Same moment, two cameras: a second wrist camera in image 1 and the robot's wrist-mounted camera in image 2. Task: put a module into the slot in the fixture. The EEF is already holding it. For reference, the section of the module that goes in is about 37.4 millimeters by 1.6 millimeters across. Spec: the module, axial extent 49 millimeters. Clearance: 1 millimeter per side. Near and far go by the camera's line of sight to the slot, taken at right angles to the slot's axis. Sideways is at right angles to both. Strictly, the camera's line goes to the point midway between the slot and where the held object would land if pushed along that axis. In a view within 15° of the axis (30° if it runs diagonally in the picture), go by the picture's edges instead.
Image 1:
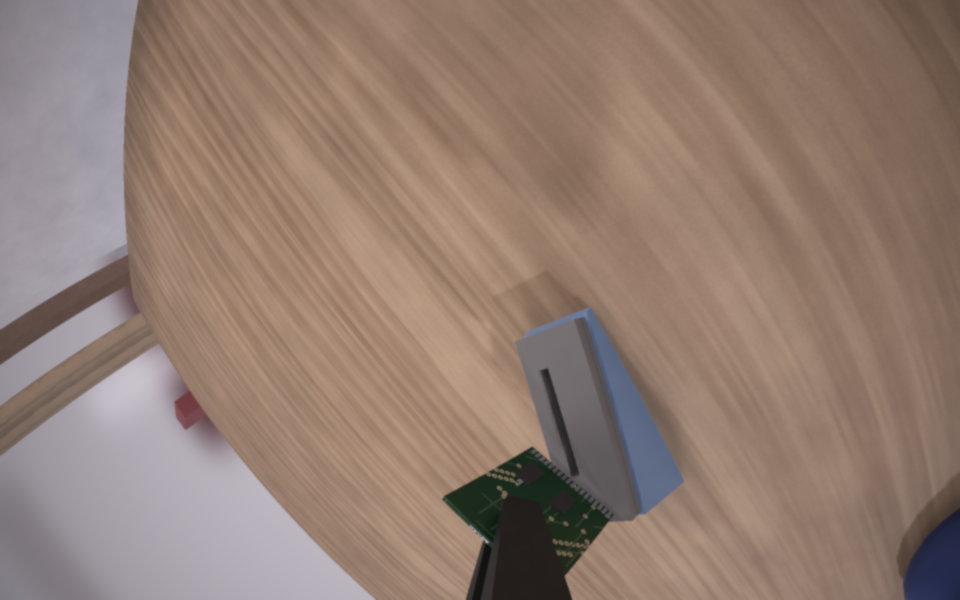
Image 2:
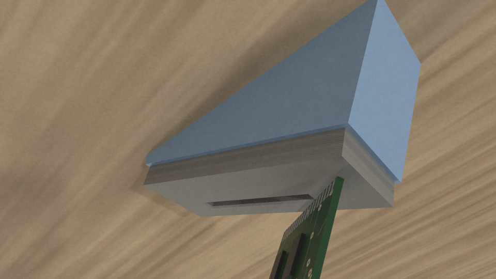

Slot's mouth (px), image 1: (559, 423)
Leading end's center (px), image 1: (571, 481)
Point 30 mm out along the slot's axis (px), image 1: (502, 452)
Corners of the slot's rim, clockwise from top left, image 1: (539, 370), (547, 368), (579, 476), (570, 476)
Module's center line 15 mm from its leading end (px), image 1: (552, 498)
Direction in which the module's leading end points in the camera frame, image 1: [0.56, -0.02, 0.83]
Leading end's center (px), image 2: (309, 208)
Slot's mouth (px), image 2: (254, 202)
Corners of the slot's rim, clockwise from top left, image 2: (204, 203), (307, 195), (314, 200), (212, 207)
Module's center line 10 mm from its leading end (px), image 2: (299, 244)
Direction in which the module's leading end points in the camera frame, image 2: [0.34, -0.75, 0.57]
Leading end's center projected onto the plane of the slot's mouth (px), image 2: (311, 196)
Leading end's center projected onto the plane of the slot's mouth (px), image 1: (577, 477)
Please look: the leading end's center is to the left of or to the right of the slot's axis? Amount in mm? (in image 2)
15.3 mm right
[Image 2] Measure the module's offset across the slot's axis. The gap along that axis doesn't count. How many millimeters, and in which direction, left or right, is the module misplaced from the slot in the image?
15.3 mm, right
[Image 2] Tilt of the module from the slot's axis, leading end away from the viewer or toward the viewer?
Away
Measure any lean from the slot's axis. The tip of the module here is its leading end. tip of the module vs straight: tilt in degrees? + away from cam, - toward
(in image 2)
+8°
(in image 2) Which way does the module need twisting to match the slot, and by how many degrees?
Clockwise, 38°
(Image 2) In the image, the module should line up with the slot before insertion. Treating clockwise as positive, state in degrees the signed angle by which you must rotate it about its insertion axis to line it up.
+38°
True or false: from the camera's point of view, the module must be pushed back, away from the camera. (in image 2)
True
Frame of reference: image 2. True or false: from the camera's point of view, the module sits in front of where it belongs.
True
